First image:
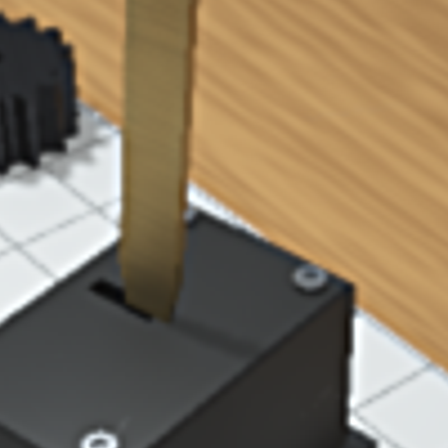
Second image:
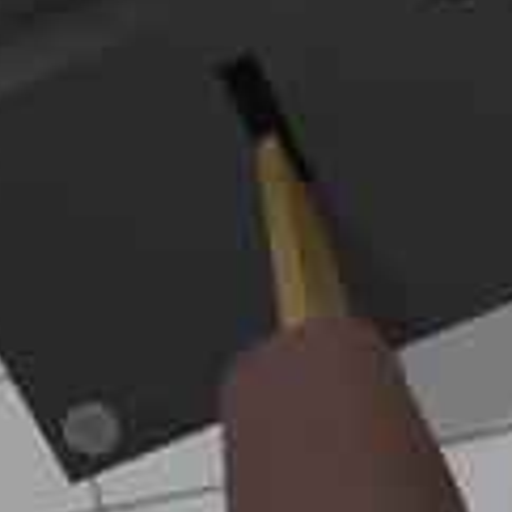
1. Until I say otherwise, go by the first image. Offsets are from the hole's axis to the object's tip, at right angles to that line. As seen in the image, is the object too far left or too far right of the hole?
Too far right
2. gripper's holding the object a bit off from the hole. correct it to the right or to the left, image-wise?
to the left
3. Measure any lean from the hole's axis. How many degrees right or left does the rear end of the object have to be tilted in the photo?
4.8° left.
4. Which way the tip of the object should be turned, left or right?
It should be turned to the right.
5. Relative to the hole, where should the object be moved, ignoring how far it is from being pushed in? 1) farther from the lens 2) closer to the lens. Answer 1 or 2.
1
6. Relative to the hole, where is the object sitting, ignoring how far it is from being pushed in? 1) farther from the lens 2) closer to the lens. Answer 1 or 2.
2
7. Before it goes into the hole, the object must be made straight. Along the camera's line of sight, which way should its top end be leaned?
Toward the camera
